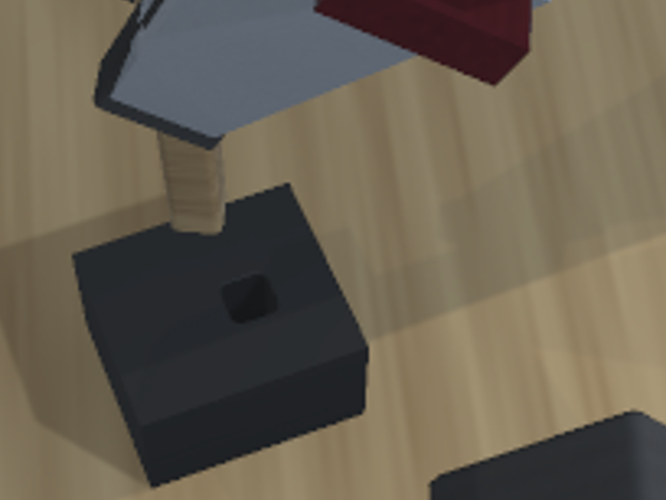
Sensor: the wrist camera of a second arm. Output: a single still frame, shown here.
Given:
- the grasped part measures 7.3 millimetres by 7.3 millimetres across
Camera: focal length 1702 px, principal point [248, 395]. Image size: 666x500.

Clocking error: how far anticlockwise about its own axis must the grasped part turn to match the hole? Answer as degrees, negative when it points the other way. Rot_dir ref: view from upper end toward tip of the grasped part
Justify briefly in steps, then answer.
Across its tip, its midline runs from [173, 207] to [224, 211]
Matched to the hole, that would run from [174, 218] to [223, 200]
So it's rolled about 28° clockwise
So: 28

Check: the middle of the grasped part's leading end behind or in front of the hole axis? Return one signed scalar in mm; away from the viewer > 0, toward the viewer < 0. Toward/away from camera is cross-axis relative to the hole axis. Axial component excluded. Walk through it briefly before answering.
Tip at [199, 209], hole at [249, 297]
Gap along the axis ≈ 27.0 mm
Pushed straight in, it lands at [208, 310]
Its miss has a component of 9.7 px toward the viewer
Scale that way ≈ 5.49 px/mm
Offset = 9.7 / 5.49 = 1.8 mm
So: -1.8

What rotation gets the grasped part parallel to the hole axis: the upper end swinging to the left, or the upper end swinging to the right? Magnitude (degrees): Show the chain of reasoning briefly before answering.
Tip at [199, 209]
10 mm back along its center line: [194, 173]
If it were straight, that would be at [195, 166]
The difference has a component of 1.4 px to the left
At about 7.38 px/mm, that's 1.4 / 7.38 = 0.2 mm
Its upper end leans asin(0.2 / 10) = 1° that way, so its tip points to the right
So: Right, 1°

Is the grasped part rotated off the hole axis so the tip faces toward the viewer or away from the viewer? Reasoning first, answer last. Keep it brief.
If it were straight, the grasped part would be seen about 35° from end-on
It's seen about 29° from end-on
Its upper end leans 35 - 29 = 6° toward the viewer, so its tip points away from the viewer
So: Away

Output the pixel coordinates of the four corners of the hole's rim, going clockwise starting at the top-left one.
[217, 286], [263, 270], [281, 309], [234, 325]

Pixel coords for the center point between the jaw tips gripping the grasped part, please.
[166, 50]

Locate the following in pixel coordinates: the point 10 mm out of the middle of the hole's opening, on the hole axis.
[247, 262]
